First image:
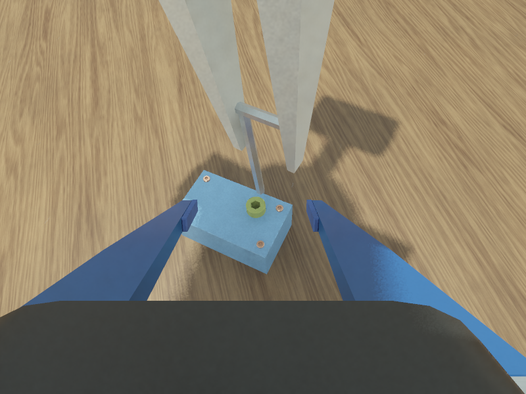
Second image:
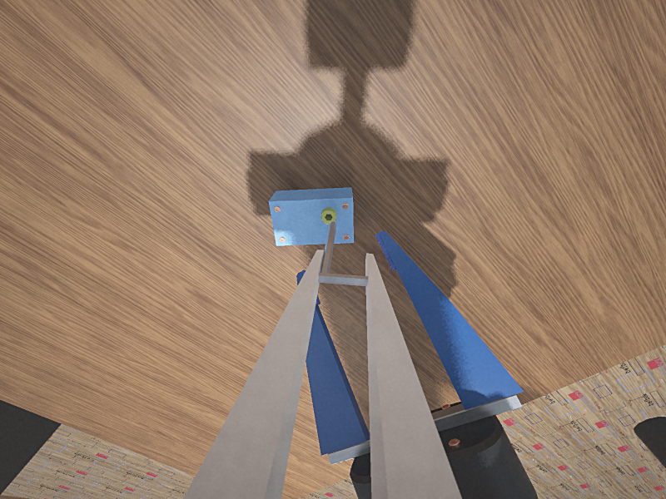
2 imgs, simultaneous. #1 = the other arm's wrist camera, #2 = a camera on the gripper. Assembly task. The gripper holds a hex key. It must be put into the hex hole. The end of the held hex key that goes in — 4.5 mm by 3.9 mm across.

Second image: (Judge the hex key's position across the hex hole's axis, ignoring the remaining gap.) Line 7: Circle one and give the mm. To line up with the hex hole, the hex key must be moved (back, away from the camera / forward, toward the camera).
Back, away from the camera, 1 mm
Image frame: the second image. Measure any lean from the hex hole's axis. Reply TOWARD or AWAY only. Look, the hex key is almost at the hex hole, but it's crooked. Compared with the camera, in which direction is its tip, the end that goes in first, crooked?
TOWARD
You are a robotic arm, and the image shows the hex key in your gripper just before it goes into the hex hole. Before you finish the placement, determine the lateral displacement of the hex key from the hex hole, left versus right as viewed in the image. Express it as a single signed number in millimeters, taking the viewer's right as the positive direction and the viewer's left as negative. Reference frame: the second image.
+3 mm
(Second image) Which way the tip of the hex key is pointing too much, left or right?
It points too much to the right.
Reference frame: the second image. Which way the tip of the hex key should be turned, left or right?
It should be turned to the left.
